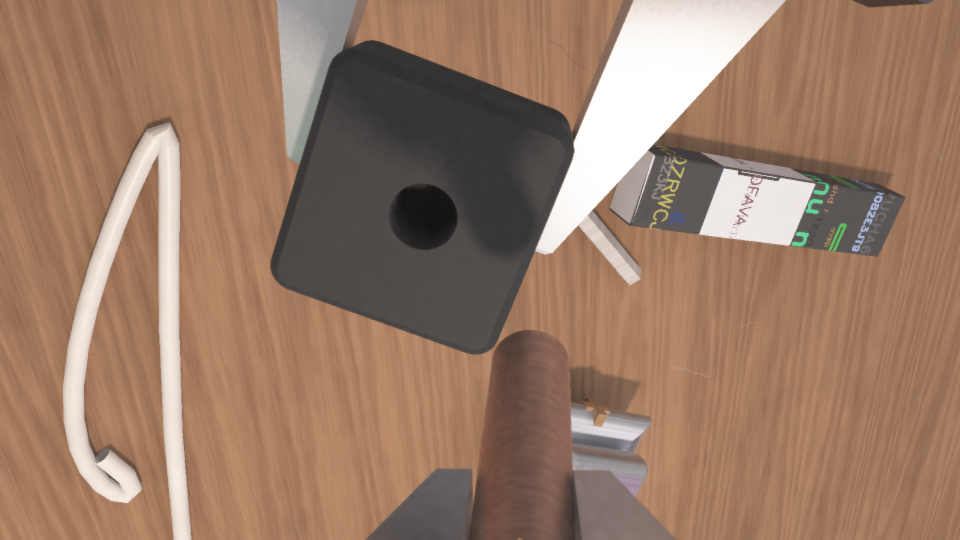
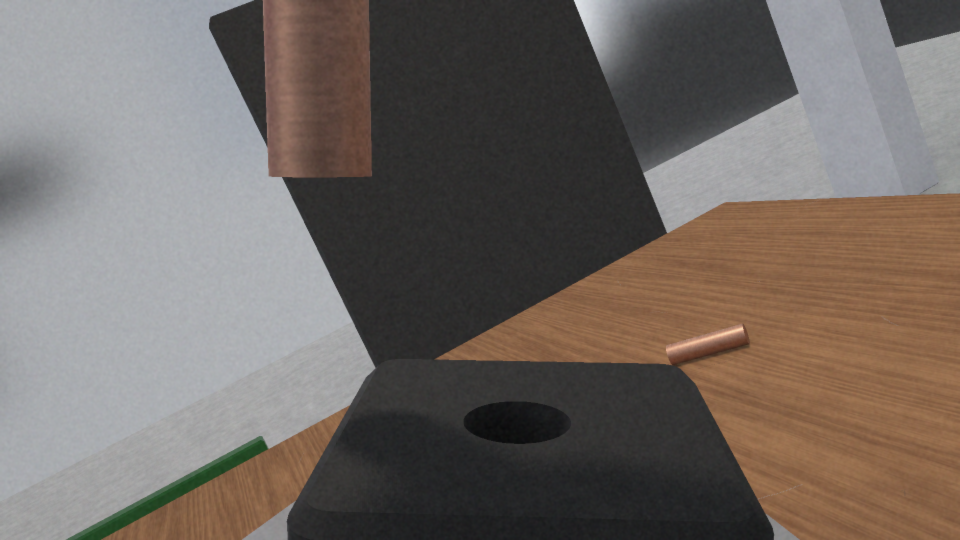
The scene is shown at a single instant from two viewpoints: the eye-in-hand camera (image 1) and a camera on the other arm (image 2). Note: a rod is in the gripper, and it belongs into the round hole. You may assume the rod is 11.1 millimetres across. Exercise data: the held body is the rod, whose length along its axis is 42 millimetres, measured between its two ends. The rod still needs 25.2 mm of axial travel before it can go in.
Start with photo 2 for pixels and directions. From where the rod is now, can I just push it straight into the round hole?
Not yet. Swing the rod's rear end 5 deg toward the viewer, pivoting on its tip. Shift the rod 20.7 mm to the right and 10.0 mm toward the viewer. Then push it straight in.
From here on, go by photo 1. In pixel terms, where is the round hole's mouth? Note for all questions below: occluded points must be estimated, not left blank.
(423, 217)
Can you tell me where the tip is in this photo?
(530, 363)
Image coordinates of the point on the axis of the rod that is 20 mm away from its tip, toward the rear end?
(526, 449)
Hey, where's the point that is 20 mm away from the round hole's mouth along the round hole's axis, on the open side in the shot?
(406, 256)
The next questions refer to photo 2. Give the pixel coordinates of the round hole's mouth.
(517, 421)
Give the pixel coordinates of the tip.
(320, 176)
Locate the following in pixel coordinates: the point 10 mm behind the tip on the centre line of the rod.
(318, 83)
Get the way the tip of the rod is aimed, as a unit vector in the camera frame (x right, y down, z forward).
[0.00, 0.99, 0.13]
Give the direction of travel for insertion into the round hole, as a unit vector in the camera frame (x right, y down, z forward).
[0.00, 0.98, 0.22]
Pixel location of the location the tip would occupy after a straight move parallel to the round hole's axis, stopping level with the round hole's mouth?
(329, 393)
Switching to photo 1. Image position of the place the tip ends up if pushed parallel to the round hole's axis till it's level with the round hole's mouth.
(530, 298)
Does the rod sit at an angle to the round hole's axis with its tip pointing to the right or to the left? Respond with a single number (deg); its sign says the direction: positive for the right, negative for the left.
1
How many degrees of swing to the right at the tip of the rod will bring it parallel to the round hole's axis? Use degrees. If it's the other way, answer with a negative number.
-1
